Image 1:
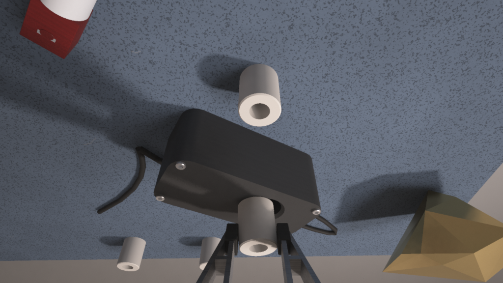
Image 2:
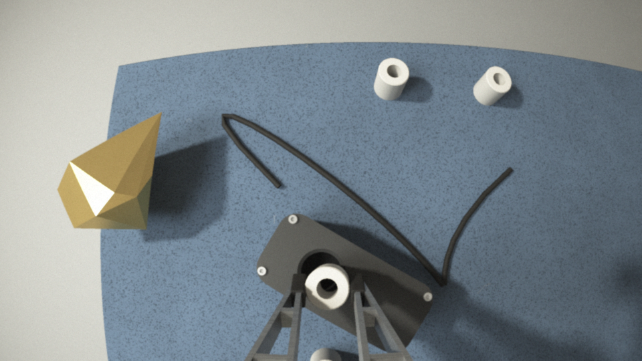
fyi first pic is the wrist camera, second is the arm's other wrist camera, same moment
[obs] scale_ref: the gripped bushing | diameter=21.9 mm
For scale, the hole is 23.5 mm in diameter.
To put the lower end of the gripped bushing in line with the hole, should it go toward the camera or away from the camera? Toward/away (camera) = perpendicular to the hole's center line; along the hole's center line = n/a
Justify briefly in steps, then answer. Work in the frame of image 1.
Leading end at [255, 206], hole at [263, 210]
Gap along the axis ≈ 0.7 mm
Pushed straight in, it lands at [255, 205]
Its miss has a component of 4.9 px toward the camera
Scale that way ≈ 0.85 px/mm
Offset = 4.9 / 0.85 = 5.8 mm
Final answer: away
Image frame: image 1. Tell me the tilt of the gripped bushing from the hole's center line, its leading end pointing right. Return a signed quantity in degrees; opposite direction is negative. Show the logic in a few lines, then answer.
Leading end at [255, 206]
20 mm back along its center line: [257, 236]
If it were straight, that would be at [255, 236]
The difference has a component of 1.9 px right
At about 1.75 px/mm, that's 1.9 / 1.75 = 1.1 mm
Its rear end leans asin(1.1 / 20) = 3° that way, so its leading end points left
Final answer: -3
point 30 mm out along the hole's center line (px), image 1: [264, 257]
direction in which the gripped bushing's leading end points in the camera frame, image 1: [-0.05, -0.72, 0.69]
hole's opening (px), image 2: [321, 272]
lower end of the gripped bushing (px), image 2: [329, 282]
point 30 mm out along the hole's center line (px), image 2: [320, 278]
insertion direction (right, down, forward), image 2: [0.02, 0.18, 0.98]
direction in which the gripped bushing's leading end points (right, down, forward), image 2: [0.07, 0.18, 0.98]
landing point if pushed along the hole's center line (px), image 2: [329, 282]
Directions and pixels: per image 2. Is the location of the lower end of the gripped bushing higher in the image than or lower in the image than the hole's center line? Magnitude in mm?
lower, 5.7 mm
